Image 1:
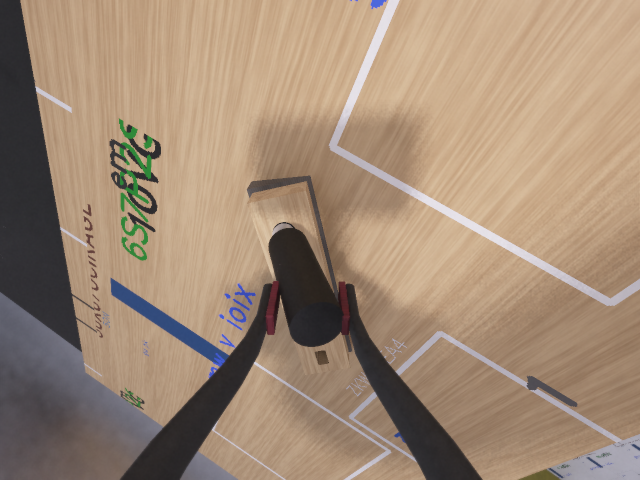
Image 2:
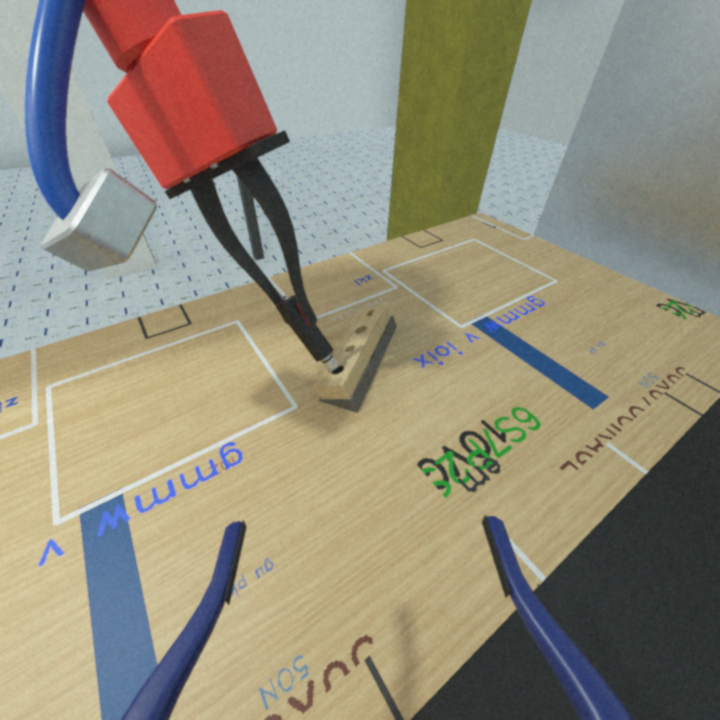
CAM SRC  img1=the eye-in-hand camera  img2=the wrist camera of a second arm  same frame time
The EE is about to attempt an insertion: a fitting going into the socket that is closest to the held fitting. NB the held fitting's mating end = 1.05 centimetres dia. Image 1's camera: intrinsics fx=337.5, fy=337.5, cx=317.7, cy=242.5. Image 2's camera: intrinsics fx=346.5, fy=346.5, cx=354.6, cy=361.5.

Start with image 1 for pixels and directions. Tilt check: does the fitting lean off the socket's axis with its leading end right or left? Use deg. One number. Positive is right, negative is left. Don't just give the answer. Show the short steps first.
Leading end at (283,232)
50 mm back along its center line: (306,294)
If it were straight, that would be at (270,294)
The difference has a component of 34.6 px right
At about 2.87 px/mm, that's 34.6 / 2.87 = 12.1 mm
Its rear end leans asin(12.1 / 50) = 14° that way, so its leading end points left
=> -14
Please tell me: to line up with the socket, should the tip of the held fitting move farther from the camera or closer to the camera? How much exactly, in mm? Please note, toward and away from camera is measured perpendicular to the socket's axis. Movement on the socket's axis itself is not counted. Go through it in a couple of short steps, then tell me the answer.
Image 1: leading end at (283,232), socket at (284,233)
Image 2: leading end at (333,367), socket at (337,370)
Let g be the gap along the axis, d the offset away from image 1's camera, and s the offset to the right in image 1
s ≈ -0.6 mm
In image 1 it looks 0.1 mm out along the axis: 0.44 g + 0.9 d = 0.1
In image 2 it looks 3.7 mm out along the axis: 0.84 g + 0.22 d + 0.5 s = 3.7
Solving: g = 5.4 mm, d = -2.5 mm
=> Farther, 2.5 mm
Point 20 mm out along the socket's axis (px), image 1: (280,252)
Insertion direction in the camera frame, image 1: [0.00, -0.45, 0.89]
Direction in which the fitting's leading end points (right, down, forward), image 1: [-0.25, -0.45, 0.86]
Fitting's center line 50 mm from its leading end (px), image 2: (298,318)
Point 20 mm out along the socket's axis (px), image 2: (328,351)
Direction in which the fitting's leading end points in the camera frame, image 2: [0.53, 0.76, 0.37]
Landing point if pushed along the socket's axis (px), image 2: (336,372)
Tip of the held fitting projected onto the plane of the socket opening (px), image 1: (284,228)
